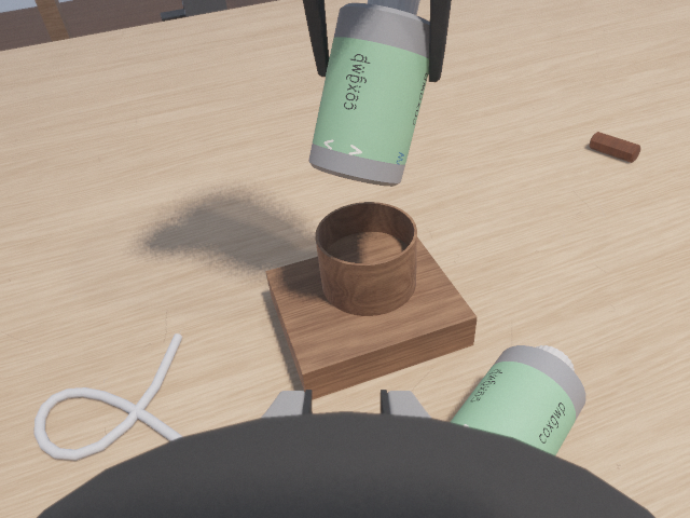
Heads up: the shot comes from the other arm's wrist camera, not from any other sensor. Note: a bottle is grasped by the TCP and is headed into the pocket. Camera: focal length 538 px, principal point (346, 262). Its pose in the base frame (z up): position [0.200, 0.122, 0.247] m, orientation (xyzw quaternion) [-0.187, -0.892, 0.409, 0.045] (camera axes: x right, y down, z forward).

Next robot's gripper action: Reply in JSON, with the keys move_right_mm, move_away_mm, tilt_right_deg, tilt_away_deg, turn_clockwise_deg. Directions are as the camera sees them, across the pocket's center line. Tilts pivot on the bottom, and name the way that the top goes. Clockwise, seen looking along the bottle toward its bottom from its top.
{"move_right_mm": 4.0, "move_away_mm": 18.2, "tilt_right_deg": -17, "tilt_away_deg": -26, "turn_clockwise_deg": 0}

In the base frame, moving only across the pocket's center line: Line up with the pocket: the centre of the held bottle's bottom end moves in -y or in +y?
-y

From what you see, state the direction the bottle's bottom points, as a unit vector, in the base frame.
[0.42, 0.29, -0.86]

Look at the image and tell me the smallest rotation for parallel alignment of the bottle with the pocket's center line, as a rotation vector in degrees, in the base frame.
[-17, 25, 0]

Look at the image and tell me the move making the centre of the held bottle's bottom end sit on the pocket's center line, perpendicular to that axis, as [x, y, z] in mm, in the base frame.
[-10.2, -15.6, 0.0]
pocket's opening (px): (365, 231)
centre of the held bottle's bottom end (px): (354, 175)
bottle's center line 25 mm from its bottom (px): (366, 121)
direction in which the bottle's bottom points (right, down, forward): [-0.22, 0.94, 0.26]
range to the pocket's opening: 29.8 cm
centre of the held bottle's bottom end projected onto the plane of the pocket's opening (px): (359, 253)
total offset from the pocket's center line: 18.7 mm
